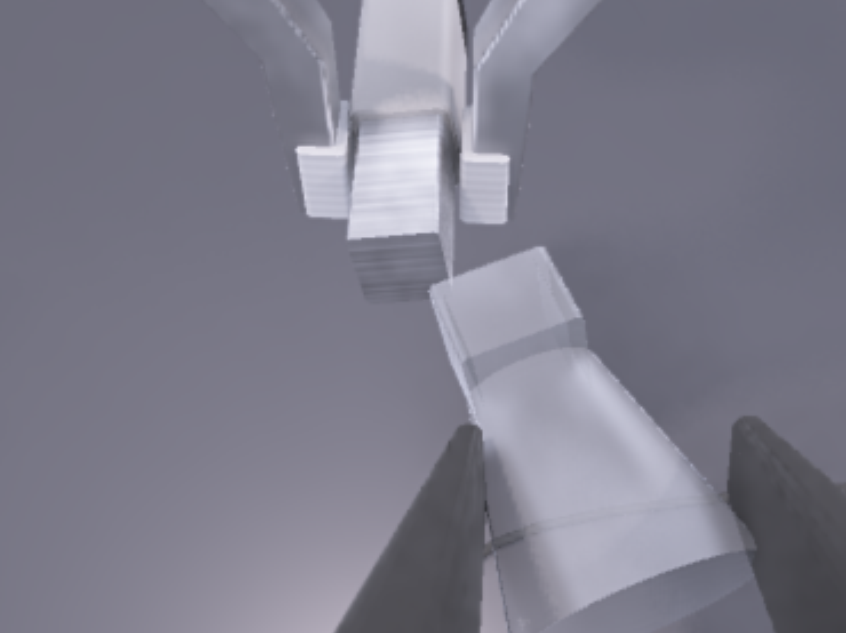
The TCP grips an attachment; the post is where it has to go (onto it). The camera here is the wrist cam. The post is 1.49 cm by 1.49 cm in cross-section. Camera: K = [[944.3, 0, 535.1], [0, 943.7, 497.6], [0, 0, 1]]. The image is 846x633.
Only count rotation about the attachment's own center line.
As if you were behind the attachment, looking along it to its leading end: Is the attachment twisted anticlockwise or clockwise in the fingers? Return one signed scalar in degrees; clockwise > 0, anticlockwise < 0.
-6
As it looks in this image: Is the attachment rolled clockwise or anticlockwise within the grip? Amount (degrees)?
anticlockwise, 6°
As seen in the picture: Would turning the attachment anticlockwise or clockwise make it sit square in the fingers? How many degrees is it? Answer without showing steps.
clockwise, 6°
